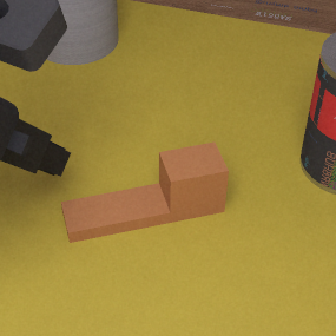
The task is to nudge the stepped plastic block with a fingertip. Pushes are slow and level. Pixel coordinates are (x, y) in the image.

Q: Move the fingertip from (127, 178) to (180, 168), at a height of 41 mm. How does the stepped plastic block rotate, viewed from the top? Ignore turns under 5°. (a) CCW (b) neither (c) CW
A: b
